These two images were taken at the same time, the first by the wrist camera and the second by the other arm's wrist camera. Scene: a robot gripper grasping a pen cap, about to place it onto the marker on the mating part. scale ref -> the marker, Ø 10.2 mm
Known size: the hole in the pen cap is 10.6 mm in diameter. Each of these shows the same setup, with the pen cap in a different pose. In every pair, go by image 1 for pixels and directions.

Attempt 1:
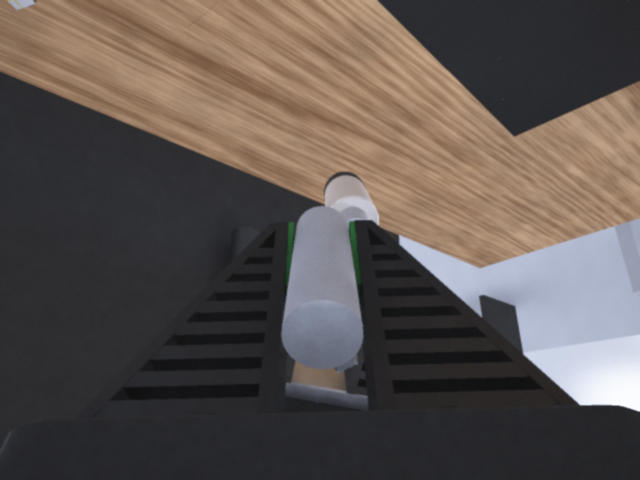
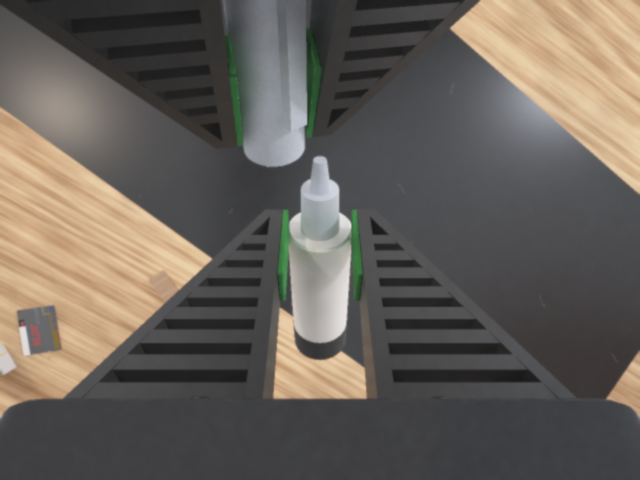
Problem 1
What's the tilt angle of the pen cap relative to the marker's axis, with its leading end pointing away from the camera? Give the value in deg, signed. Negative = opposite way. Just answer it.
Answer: -5.3
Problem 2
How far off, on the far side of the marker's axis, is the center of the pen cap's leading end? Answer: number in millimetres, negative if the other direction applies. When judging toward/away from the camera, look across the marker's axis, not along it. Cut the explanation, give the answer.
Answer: -5.4
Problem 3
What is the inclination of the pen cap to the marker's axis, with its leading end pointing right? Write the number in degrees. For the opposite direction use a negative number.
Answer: +1.2
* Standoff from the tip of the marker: 2.2 mm

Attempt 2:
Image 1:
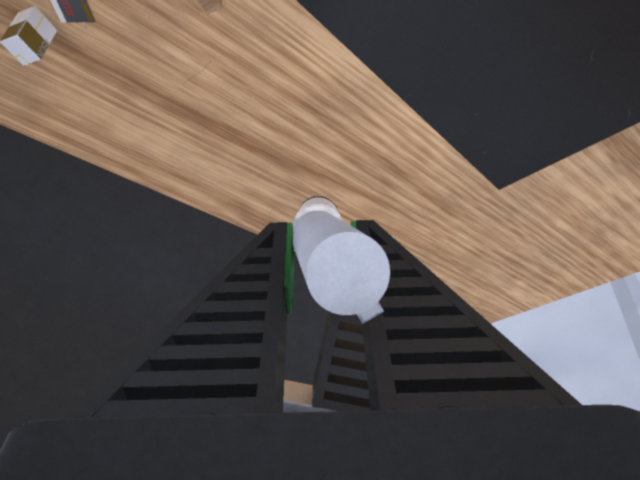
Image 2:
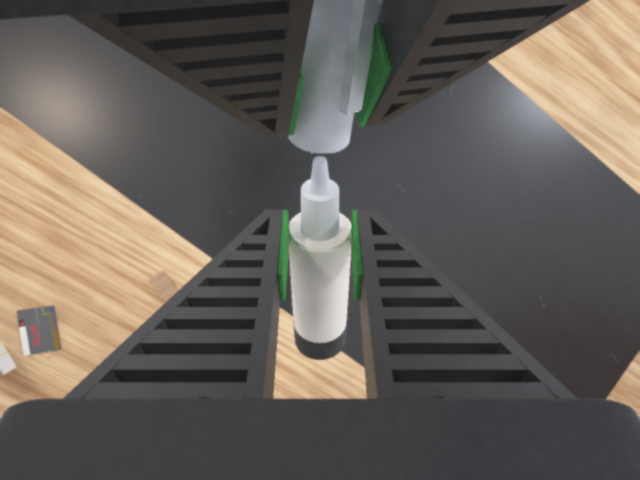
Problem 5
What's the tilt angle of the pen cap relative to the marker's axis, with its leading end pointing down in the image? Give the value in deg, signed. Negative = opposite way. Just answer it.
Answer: +0.4
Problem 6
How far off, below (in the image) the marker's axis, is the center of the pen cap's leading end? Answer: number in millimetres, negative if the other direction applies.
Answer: -1.6
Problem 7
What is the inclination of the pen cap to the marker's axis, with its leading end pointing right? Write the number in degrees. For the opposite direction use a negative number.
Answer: -6.2
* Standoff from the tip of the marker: 5.0 mm

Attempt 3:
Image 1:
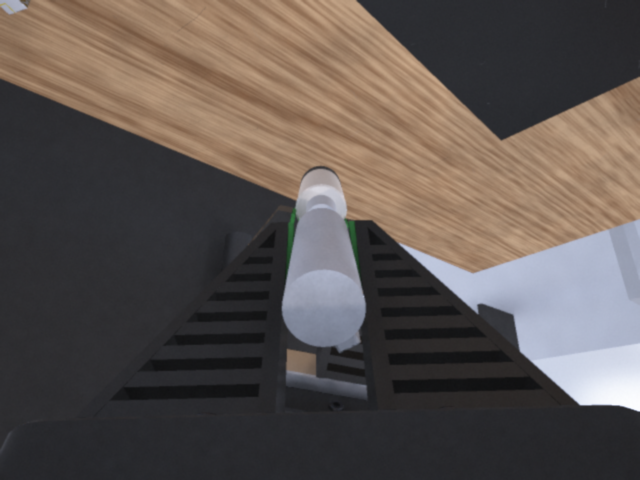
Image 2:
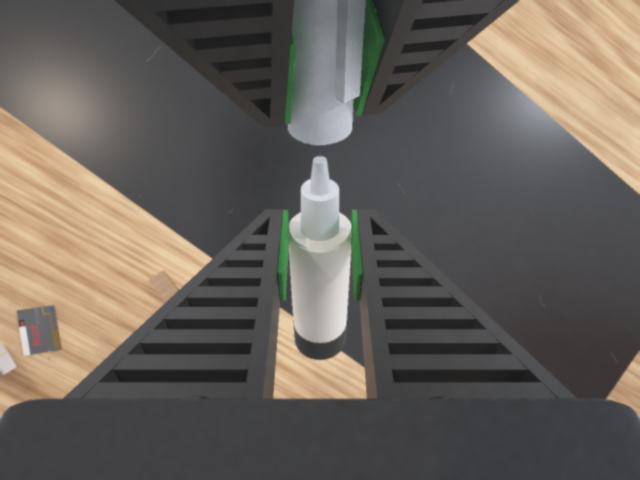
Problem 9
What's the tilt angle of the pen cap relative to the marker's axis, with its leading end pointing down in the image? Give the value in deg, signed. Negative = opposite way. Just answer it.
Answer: 0.0
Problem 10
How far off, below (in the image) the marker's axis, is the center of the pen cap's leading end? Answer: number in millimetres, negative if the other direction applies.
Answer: 0.0
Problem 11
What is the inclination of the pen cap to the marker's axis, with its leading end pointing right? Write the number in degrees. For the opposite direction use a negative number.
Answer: 0.0
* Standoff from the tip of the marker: 8.3 mm

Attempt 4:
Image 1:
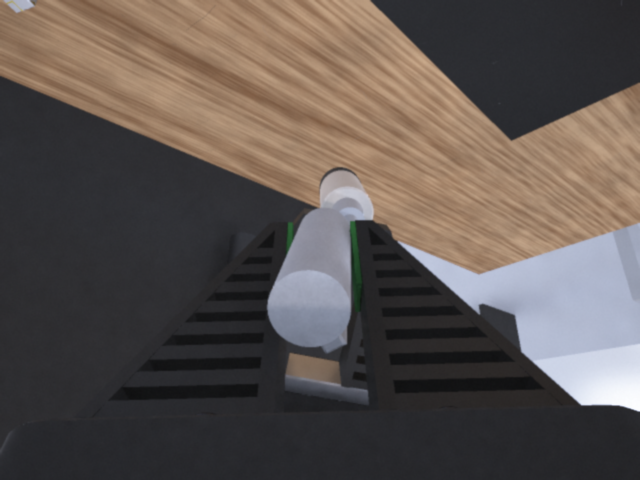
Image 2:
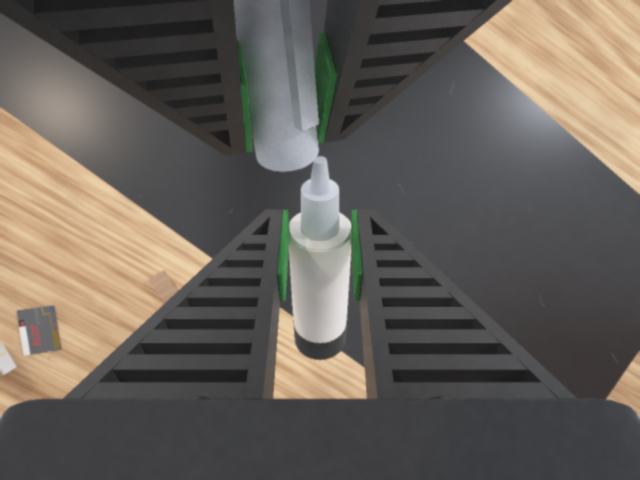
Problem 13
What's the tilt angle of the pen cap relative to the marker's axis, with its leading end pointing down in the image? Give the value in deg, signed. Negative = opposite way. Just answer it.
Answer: -0.2
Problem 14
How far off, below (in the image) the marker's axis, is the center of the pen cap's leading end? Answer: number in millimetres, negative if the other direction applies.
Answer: +0.1
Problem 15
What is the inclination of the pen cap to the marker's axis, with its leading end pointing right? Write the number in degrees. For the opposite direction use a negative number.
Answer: +3.8
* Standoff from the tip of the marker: 2.8 mm

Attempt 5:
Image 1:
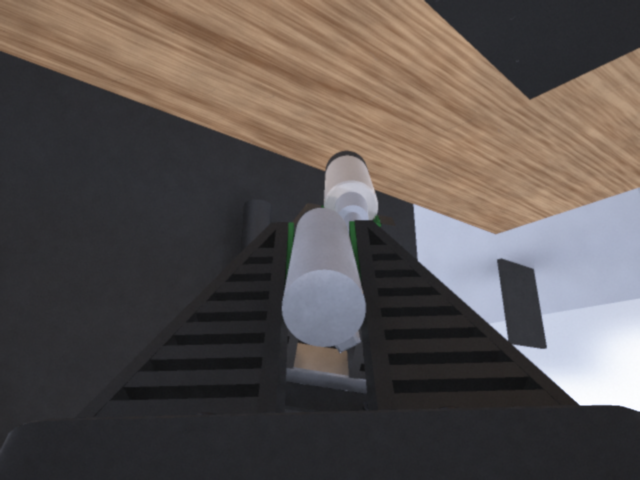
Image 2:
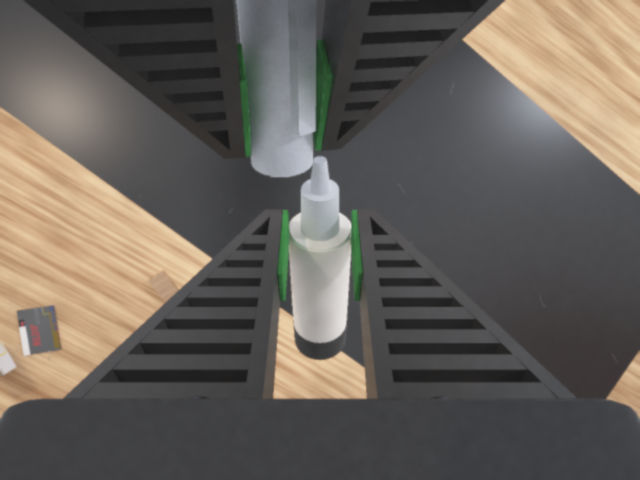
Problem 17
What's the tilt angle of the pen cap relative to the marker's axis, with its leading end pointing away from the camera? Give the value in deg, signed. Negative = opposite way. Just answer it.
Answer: +5.3
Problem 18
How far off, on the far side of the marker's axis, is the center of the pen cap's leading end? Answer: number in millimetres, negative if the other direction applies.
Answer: 0.0
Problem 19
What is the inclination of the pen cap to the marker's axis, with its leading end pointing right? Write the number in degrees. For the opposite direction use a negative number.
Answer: -1.8
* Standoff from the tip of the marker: 0.8 mm
